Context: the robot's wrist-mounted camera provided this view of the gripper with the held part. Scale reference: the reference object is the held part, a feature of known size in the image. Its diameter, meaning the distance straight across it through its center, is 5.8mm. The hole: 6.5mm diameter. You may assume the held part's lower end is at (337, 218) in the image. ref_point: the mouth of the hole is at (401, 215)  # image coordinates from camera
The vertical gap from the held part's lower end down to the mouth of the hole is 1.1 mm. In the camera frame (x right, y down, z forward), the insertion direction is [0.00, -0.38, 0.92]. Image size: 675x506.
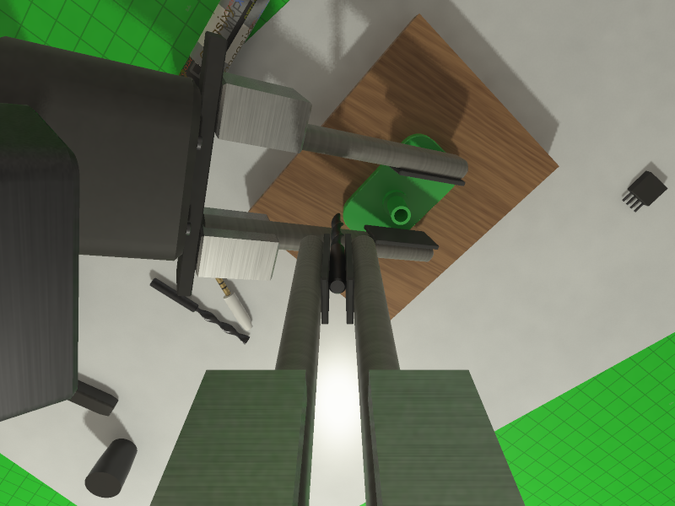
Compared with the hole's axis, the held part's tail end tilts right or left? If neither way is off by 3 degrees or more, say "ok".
ok
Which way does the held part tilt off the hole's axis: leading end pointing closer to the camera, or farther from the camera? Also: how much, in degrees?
0 degrees
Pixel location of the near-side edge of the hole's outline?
(399, 209)
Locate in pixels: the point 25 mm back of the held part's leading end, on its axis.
(337, 237)
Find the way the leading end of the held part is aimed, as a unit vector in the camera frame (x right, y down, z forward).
[0.00, -0.39, 0.92]
